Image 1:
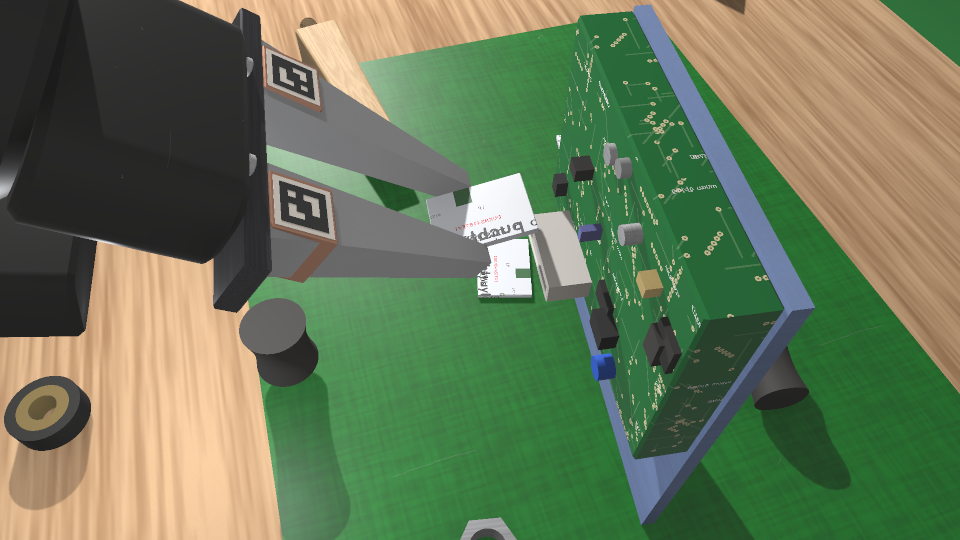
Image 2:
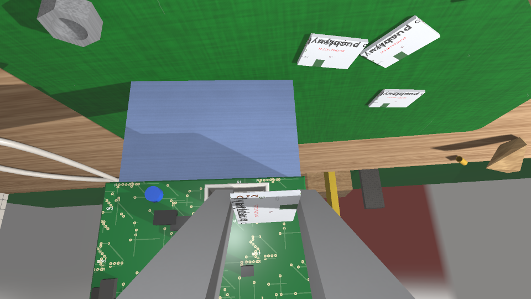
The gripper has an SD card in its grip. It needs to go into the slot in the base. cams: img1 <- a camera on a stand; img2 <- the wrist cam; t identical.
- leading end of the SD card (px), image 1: (529, 201)
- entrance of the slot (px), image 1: (536, 257)
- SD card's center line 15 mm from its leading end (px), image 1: (483, 214)
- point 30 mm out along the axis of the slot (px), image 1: (443, 268)
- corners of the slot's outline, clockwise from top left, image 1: (529, 222), (546, 286), (544, 294), (528, 230)
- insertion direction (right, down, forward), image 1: [0.99, -0.12, 0.10]
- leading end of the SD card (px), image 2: (265, 220)
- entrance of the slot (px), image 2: (237, 191)
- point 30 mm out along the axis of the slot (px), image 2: (232, 177)
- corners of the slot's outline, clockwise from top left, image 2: (208, 187), (265, 186), (265, 195), (208, 197)
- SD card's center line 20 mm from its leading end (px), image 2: (265, 205)
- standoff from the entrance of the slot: 0.8 mm
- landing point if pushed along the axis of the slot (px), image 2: (265, 220)
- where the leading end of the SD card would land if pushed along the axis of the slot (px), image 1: (531, 201)
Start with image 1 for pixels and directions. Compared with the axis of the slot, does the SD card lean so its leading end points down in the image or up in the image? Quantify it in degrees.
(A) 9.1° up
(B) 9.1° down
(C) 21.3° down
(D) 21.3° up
A
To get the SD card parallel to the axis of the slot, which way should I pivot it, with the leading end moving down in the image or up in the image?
down
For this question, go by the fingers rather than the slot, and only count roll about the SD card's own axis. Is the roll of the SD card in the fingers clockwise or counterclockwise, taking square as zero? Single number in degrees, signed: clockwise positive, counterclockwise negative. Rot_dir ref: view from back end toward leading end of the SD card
-3.1
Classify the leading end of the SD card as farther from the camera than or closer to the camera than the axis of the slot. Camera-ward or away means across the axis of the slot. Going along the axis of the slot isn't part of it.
closer
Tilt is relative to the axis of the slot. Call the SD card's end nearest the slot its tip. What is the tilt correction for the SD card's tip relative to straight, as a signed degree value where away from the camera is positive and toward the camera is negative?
+7.7°
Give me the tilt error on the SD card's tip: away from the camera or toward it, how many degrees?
Toward the camera, 7.7°
